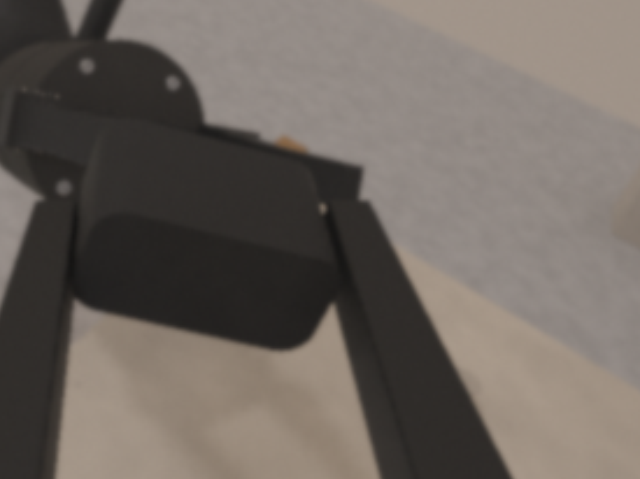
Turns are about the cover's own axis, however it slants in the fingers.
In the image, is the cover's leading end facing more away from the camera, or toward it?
away

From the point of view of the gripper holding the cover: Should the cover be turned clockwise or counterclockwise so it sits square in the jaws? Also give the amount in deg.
counterclockwise, 18°
